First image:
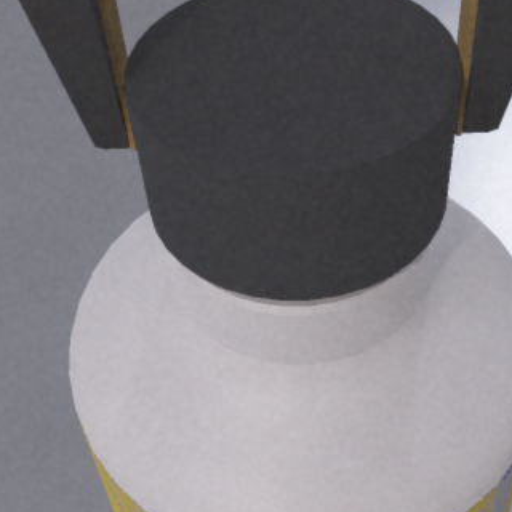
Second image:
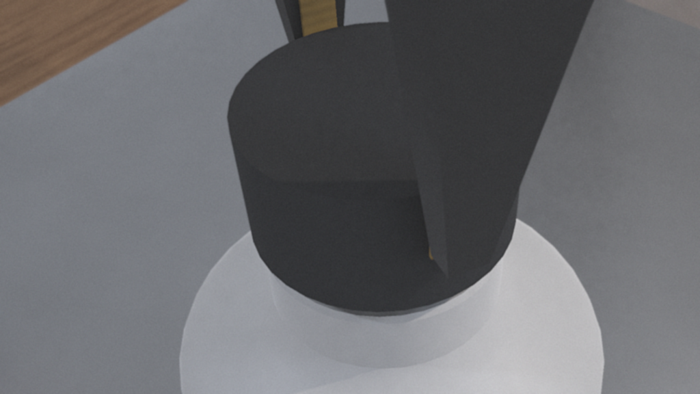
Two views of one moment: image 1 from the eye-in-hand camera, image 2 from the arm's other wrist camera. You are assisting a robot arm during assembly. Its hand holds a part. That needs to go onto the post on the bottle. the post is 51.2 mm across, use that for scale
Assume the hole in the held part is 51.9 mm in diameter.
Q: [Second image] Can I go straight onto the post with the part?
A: Yes. It's lined up and straight, so guide it straight on.
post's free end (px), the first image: [297, 203]
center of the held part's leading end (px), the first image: [296, 185]
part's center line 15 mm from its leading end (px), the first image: [293, 122]
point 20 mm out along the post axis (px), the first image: [293, 120]
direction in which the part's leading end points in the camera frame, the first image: [0.06, 0.73, 0.68]
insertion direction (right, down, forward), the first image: [0.06, 0.73, 0.68]
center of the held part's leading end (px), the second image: [381, 209]
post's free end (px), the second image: [382, 224]
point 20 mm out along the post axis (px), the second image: [378, 151]
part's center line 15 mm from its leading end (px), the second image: [378, 153]
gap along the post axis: 4.5 mm
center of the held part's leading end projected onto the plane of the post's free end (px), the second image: [382, 224]
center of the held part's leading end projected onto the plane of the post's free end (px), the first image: [297, 203]
